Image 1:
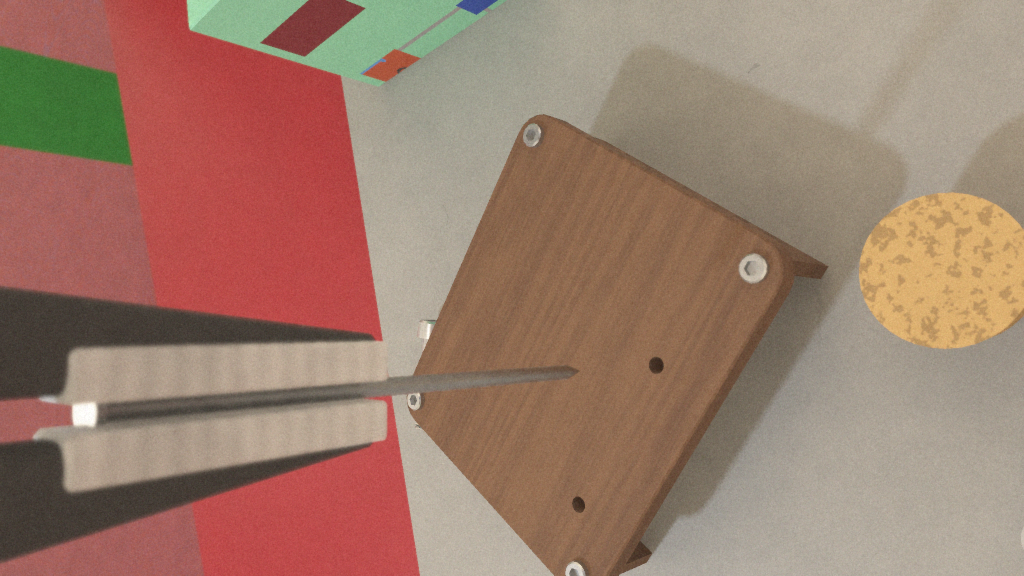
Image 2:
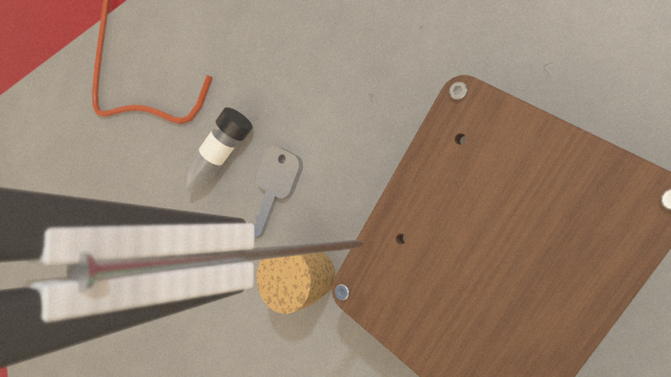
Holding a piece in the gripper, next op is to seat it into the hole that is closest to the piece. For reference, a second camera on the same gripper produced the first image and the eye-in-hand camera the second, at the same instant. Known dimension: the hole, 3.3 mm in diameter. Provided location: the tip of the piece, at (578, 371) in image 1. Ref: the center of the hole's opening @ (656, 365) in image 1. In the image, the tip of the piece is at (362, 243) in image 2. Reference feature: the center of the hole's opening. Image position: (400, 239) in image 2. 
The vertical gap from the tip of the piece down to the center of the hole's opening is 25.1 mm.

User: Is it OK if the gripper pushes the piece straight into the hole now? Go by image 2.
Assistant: Yes. It's lined up and straight, so slide it straight in.
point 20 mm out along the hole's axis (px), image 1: (596, 369)
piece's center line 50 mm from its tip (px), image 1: (332, 391)
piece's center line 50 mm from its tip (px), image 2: (226, 256)
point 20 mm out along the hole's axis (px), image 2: (371, 242)
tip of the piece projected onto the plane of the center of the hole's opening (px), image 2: (400, 239)
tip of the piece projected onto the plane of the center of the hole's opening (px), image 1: (656, 365)
